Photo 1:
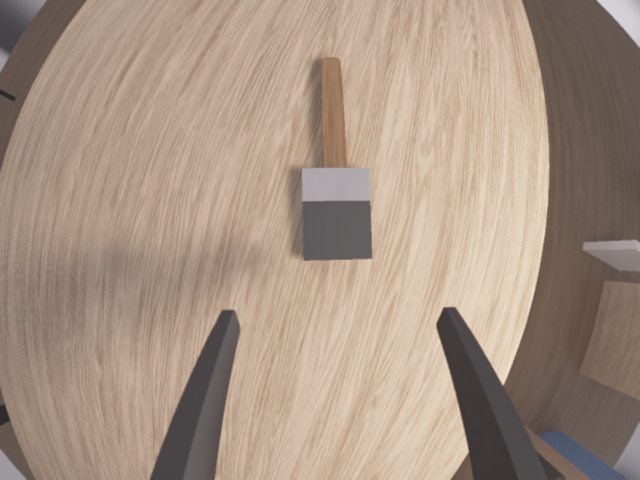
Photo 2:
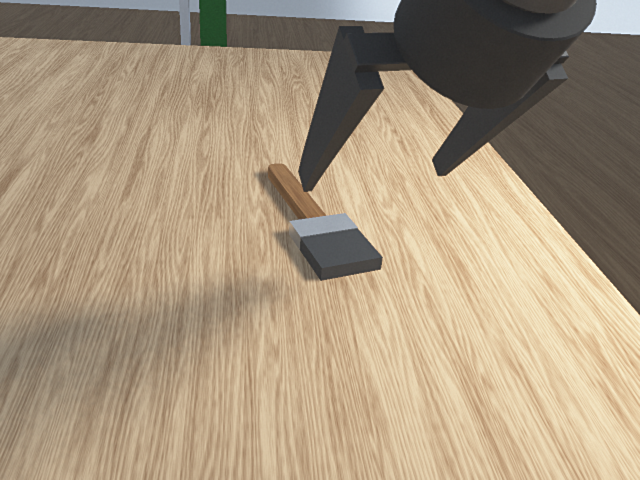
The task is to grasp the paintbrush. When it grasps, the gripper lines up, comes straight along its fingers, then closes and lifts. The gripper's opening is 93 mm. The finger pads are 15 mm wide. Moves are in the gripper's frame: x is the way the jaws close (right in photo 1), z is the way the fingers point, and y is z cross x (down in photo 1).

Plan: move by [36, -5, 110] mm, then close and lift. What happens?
A finger hits the paintbrush on the way in.

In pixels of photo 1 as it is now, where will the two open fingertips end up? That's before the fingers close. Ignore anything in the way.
[318, 202] and [432, 204]
